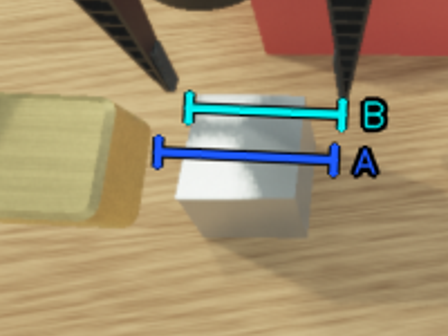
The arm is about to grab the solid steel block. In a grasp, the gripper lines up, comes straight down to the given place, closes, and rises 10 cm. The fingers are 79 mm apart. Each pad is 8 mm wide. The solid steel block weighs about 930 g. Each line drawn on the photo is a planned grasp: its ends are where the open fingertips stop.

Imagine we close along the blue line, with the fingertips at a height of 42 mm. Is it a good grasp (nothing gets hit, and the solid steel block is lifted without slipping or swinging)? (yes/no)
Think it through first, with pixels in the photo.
Open fingertips: (158, 151) and (334, 160)
Way in: clear.
The fingers overlap it by 5 mm from their tips.
Width at the pads: 49 mm
Once gripped, the pads press on it head-on.
Weight: about 930 g
Center of mass: (253, 167), 3 mm horizontally from the middle of where it's gripped
The pads can hold that.
Answer: yes
